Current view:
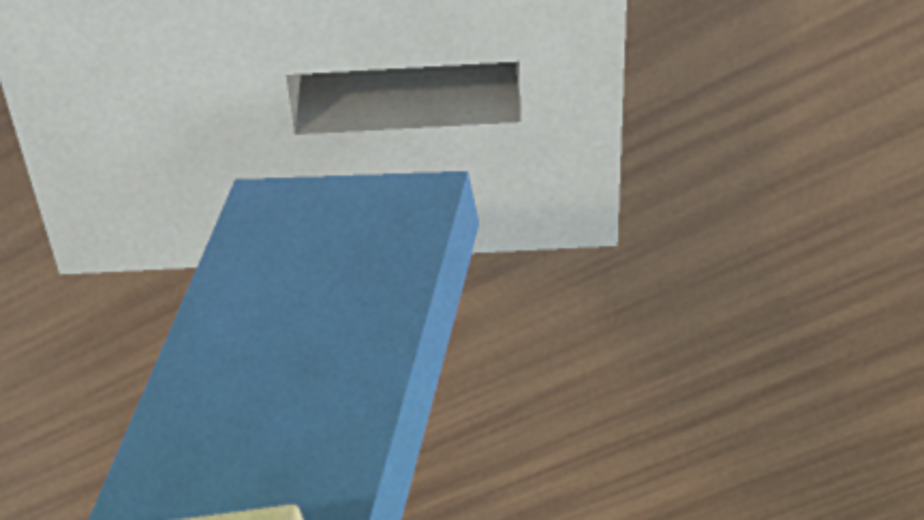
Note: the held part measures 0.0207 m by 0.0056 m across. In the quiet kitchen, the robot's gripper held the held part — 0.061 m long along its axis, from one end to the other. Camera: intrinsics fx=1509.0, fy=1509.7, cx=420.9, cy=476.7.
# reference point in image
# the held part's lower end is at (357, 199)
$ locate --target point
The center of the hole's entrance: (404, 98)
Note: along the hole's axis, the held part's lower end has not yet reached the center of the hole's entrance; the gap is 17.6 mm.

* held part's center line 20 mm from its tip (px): (299, 366)
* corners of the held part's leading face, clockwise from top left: (235, 177), (468, 169), (480, 222), (253, 228)
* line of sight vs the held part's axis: 42.3°
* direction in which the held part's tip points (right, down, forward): [0.20, -0.76, 0.62]
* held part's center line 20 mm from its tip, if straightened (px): (349, 357)
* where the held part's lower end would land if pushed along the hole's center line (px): (362, 86)

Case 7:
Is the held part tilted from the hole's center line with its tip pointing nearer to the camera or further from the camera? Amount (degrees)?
4.3° nearer

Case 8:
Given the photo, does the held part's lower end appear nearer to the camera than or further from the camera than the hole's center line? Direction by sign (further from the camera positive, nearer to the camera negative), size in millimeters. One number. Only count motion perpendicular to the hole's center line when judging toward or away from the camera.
-1.2

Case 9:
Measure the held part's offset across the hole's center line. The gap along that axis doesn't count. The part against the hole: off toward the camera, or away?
toward the camera

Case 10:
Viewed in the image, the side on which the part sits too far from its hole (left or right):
Left

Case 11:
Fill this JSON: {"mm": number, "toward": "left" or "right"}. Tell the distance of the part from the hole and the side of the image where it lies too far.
{"mm": 4.0, "toward": "left"}

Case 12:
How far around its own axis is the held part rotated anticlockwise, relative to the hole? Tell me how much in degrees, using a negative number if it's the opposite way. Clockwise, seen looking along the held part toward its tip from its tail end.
7.5

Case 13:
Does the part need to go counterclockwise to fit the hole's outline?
No
